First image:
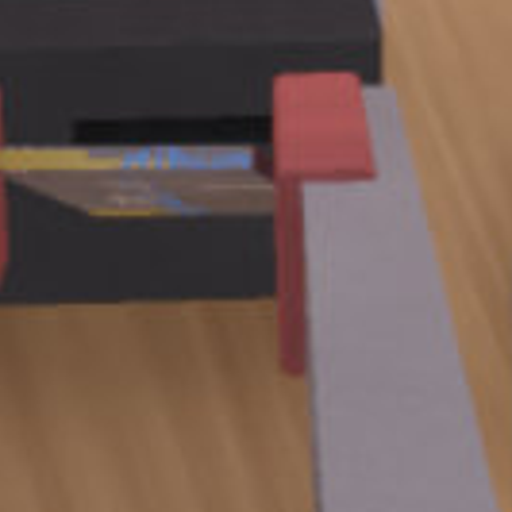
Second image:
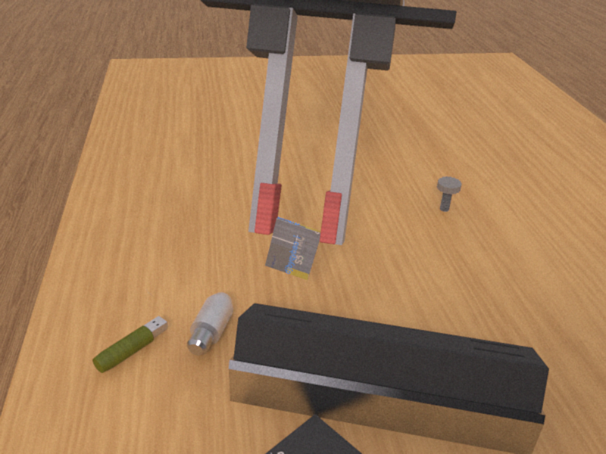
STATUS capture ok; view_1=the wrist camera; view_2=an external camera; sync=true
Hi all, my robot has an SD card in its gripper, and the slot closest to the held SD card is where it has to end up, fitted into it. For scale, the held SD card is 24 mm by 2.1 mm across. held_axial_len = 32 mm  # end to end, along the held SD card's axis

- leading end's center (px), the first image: x=204, y=204
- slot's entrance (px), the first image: x=179, y=131
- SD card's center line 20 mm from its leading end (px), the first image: x=156, y=177
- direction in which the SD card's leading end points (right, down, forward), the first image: [0.16, 0.27, 0.95]
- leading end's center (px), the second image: x=286, y=272
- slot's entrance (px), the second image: x=287, y=318
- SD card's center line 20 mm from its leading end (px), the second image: x=294, y=243
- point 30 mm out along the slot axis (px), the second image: x=294, y=263
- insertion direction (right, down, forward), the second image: [-0.12, 0.99, 0.11]
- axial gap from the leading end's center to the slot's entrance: 24.7 mm
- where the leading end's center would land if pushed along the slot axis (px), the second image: x=280, y=316
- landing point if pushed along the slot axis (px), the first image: x=211, y=131
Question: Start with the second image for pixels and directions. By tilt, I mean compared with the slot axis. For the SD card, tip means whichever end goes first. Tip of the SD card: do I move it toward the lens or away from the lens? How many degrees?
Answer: Toward the lens, 29.5°
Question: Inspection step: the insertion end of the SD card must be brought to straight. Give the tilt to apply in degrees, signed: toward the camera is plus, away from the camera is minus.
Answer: 29.5°
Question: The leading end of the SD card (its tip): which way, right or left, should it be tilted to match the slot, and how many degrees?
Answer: Right, 6.7°
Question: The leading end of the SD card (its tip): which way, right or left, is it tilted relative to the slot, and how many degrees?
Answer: Left, 6.7°
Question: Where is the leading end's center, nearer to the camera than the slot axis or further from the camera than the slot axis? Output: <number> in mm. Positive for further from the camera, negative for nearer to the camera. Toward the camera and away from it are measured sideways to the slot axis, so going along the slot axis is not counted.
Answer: 0.6
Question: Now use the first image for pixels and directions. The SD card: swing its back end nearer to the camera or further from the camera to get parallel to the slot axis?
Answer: further
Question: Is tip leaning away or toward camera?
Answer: away
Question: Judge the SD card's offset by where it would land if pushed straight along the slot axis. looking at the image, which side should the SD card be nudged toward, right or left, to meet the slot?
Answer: left
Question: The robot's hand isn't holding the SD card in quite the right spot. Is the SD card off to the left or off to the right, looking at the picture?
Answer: It's off to the right.
